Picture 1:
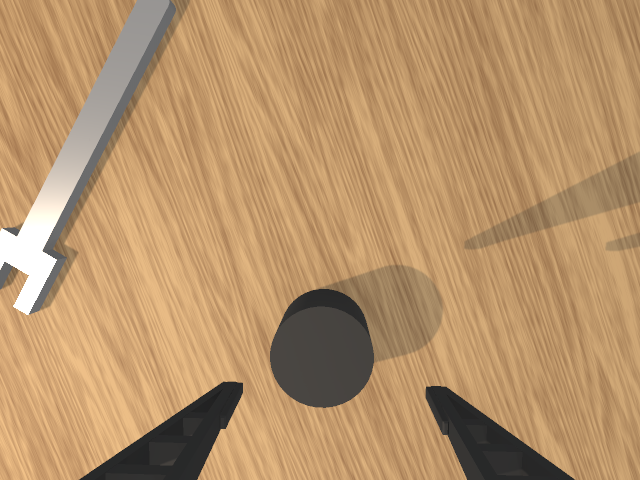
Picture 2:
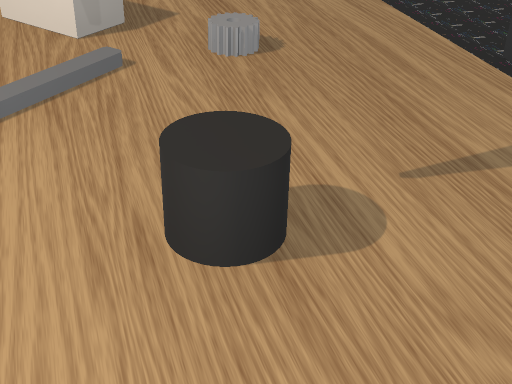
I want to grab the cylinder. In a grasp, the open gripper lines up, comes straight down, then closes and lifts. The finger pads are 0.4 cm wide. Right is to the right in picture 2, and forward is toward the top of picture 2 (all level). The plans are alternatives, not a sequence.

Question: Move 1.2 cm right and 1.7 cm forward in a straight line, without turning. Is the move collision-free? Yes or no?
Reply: Yes

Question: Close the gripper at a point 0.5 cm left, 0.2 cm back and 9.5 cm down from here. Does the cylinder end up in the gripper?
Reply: Yes

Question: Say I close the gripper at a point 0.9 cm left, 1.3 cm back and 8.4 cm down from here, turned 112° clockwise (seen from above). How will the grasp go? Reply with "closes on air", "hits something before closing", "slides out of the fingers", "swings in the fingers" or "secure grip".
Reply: secure grip

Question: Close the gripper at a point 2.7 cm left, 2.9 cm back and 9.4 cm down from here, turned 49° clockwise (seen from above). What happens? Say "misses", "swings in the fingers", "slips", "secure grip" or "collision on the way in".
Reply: slips

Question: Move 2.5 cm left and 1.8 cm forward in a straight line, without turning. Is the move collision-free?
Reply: Yes

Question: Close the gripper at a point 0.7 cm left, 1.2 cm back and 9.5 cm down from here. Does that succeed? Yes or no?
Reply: Yes

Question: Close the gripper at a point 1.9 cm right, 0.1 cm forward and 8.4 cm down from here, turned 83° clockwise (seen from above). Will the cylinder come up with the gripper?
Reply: No.

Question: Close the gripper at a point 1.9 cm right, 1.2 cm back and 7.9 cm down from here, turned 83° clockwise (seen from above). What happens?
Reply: A finger catches its edge, and pushes it aside.
